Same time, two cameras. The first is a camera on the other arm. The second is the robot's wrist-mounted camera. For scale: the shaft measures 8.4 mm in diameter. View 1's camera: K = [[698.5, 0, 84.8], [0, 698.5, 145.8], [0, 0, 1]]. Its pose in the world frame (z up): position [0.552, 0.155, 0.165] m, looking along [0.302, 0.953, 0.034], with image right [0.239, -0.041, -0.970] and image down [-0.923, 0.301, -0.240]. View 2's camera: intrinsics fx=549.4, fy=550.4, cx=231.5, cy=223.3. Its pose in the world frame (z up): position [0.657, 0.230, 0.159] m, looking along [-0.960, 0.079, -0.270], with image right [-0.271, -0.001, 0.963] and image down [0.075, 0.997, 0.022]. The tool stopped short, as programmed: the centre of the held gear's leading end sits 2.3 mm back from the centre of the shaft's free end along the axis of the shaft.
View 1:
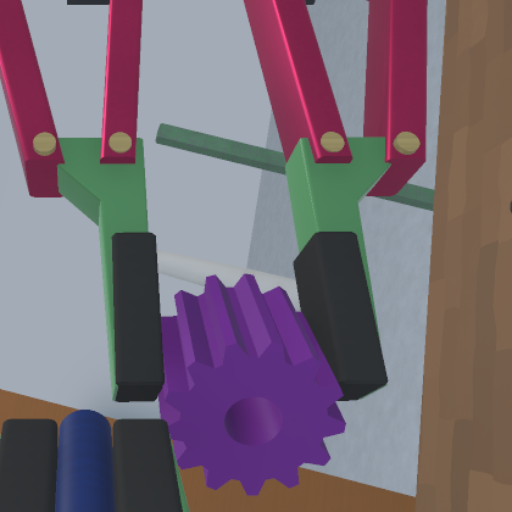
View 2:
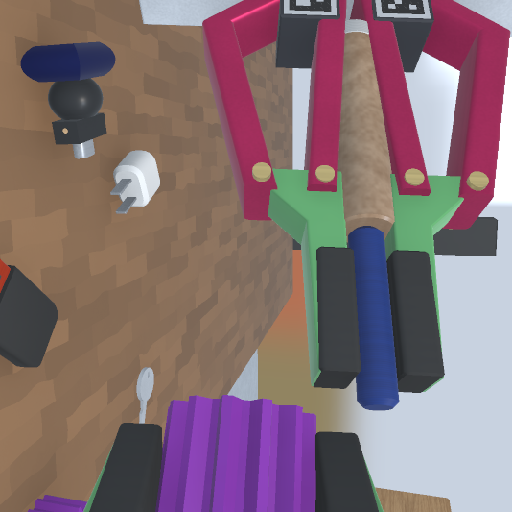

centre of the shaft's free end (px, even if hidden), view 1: (85, 426)
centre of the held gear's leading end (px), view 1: (253, 421)
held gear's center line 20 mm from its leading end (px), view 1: (232, 351)
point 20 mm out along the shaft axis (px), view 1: (85, 356)
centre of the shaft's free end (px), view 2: (378, 407)
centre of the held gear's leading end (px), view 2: (241, 413)
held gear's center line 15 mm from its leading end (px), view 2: (235, 494)
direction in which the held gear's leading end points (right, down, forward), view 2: [0.08, -0.86, 0.50]
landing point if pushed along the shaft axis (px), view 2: (242, 401)
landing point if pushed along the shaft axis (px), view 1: (256, 430)

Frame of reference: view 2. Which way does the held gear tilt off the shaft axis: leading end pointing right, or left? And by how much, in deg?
right, 1.7°

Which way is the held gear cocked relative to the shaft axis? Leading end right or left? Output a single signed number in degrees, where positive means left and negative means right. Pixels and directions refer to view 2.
-1.7

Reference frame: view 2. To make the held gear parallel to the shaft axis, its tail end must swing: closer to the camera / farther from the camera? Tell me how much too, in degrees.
farther, 1.3°

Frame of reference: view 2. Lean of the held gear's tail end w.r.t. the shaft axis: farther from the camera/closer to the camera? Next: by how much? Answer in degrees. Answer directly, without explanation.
closer, 1.3°

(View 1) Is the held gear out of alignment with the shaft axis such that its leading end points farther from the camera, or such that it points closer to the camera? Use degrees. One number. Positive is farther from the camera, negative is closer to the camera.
0.8
